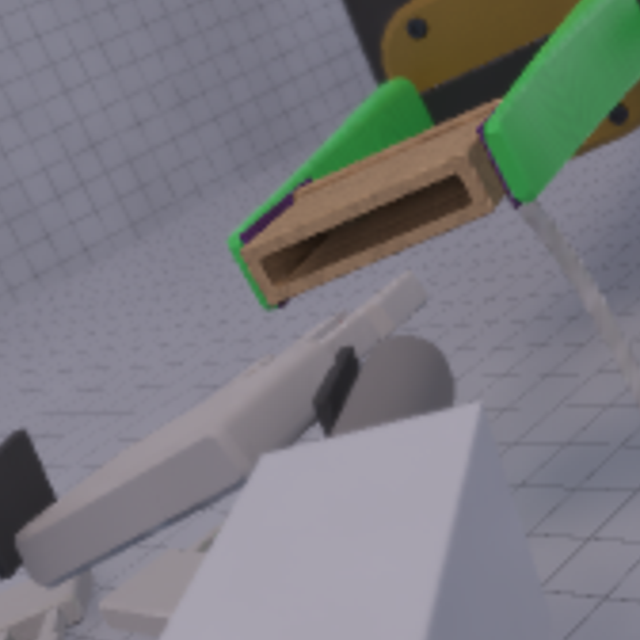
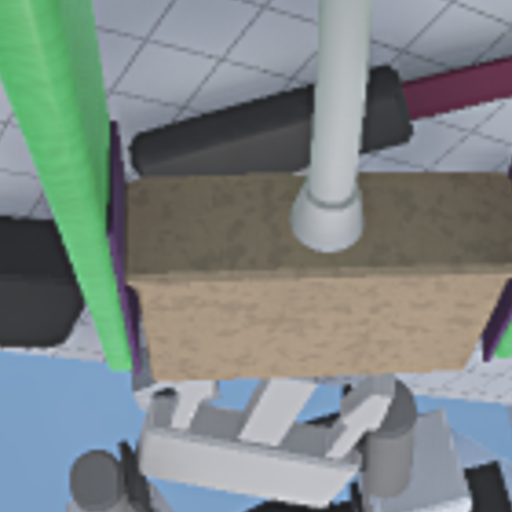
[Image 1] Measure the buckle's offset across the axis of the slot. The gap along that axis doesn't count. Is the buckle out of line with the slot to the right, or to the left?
right
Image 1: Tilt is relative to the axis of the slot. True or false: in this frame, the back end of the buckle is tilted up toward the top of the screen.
False
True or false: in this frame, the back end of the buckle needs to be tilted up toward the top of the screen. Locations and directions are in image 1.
True
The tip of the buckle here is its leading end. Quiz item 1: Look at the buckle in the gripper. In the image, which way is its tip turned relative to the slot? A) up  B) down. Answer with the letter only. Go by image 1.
A
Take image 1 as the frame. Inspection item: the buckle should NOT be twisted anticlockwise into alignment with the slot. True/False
True
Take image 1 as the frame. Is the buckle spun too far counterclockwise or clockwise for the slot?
Counterclockwise
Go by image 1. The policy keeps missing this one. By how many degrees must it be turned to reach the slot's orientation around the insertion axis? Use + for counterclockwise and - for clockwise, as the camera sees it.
-9°
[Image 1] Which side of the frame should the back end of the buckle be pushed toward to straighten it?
Right
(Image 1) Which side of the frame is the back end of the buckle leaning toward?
Left
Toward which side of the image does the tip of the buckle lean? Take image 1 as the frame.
Right
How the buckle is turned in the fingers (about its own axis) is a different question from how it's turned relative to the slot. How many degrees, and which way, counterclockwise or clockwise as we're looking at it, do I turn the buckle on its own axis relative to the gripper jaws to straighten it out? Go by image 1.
19 degrees clockwise
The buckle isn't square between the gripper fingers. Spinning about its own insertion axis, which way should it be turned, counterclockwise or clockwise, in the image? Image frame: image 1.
clockwise
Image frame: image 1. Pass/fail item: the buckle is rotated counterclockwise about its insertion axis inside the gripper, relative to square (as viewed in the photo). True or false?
True
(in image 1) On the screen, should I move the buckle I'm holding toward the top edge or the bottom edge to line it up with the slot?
top
